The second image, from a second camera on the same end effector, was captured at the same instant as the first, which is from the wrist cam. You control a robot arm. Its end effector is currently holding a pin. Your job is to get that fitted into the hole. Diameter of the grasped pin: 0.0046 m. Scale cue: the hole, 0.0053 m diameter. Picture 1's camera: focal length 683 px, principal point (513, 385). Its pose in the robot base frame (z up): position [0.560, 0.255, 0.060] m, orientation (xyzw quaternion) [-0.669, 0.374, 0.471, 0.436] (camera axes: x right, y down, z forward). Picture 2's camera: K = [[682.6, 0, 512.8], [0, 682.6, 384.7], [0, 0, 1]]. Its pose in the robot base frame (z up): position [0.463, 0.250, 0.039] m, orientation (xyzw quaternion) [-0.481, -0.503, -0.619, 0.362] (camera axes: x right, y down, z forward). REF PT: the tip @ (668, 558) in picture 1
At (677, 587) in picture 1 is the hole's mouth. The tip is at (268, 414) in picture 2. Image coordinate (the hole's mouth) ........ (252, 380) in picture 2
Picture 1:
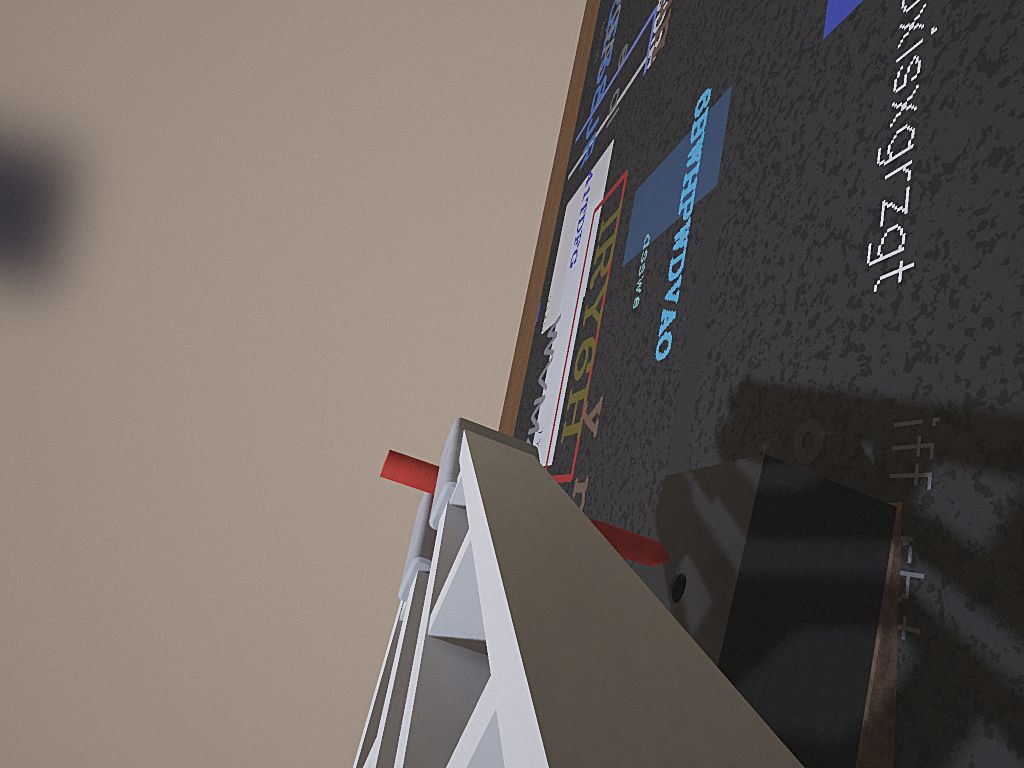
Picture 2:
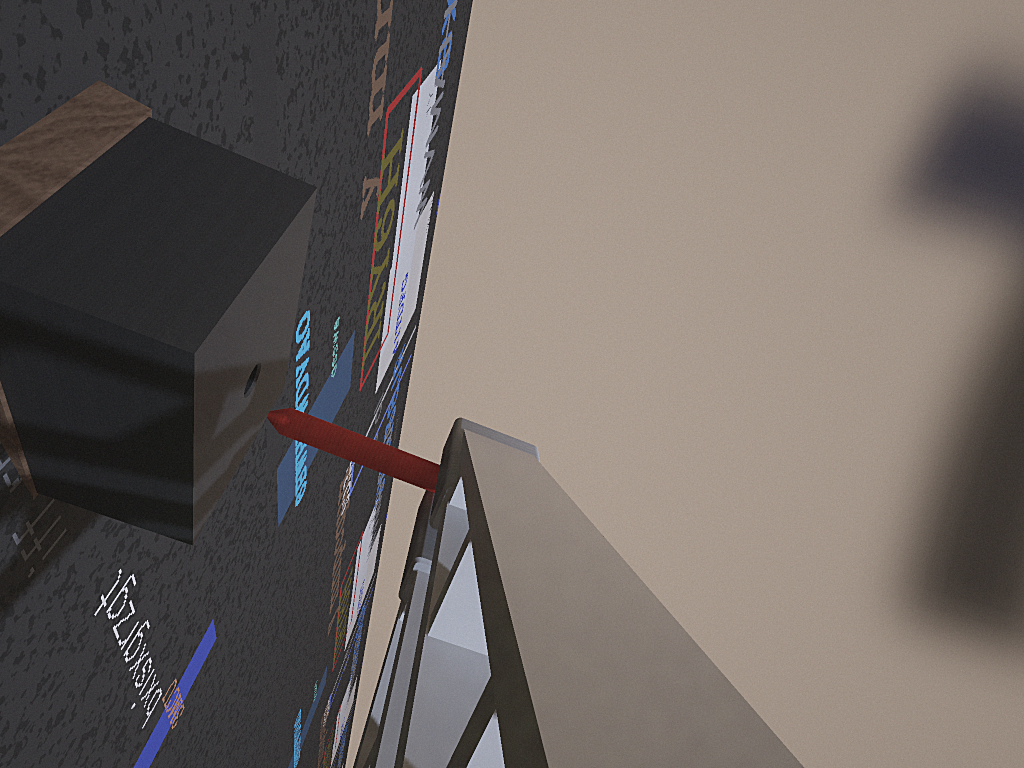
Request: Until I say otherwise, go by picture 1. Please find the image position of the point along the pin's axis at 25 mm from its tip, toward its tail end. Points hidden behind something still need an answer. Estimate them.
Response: (537, 514)
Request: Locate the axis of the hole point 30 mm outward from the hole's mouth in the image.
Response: (522, 530)
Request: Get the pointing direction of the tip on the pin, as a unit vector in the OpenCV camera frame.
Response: [0.92, 0.34, 0.18]
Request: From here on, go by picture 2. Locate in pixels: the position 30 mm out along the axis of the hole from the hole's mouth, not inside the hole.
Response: (429, 446)
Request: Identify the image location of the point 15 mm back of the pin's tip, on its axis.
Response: (356, 448)
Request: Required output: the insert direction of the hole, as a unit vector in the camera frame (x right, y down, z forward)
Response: [-0.92, -0.36, -0.13]
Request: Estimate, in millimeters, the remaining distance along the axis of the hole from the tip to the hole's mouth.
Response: 4.1 mm
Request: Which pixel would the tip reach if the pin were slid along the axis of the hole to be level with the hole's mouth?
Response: (244, 405)
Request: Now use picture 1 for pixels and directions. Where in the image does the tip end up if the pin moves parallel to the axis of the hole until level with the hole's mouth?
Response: (688, 566)
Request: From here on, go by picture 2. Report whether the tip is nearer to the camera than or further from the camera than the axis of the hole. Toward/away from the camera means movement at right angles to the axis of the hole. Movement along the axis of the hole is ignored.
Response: Further
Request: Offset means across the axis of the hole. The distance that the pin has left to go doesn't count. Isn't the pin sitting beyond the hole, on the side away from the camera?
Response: Yes
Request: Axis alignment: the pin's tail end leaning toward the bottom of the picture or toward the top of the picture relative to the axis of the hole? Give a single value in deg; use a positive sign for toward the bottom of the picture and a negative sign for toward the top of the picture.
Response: 1
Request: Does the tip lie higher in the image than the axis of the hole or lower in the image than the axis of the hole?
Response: Lower
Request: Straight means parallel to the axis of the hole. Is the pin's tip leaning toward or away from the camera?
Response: It's leaning away from the camera.
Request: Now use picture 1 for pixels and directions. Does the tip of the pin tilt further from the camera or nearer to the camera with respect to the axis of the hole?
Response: Further
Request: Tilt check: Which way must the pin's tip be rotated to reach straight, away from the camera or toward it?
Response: The tip must be rotated 2° toward the camera.
